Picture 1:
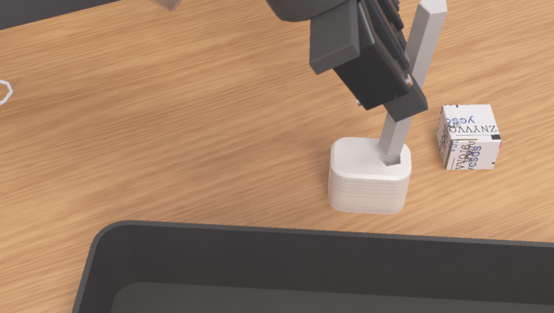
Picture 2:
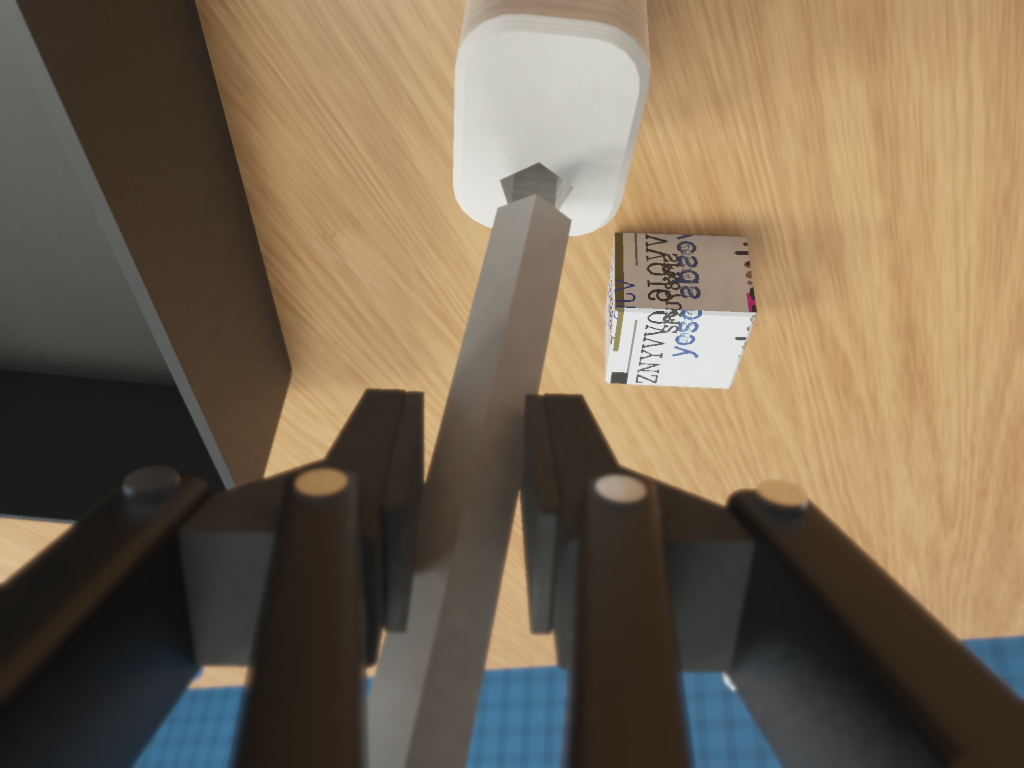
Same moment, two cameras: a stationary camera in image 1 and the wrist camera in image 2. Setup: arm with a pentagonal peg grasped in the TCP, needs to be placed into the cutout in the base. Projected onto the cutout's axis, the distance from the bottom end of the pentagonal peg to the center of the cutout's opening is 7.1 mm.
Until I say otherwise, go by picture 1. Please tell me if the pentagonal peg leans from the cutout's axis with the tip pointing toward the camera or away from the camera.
away
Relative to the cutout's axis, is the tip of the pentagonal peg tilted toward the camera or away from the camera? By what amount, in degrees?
away, 6°
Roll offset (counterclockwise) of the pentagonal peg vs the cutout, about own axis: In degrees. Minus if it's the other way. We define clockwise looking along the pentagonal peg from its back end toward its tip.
1
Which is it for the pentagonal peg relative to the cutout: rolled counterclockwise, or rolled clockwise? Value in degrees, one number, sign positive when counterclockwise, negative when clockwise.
1
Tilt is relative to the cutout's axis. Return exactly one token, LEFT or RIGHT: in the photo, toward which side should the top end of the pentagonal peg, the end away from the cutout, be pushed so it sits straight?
LEFT
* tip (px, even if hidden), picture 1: (390, 147)
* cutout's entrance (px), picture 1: (390, 157)
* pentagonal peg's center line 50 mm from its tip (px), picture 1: (411, 76)
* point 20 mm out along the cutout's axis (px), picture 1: (395, 128)
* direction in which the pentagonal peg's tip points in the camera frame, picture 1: [-0.06, 0.59, 0.80]
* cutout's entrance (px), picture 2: (535, 192)
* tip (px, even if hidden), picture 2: (534, 220)
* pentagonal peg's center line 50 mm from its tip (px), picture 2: (465, 521)
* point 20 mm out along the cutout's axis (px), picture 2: (528, 286)
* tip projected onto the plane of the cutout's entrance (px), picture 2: (536, 188)
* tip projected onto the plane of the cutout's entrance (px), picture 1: (388, 157)
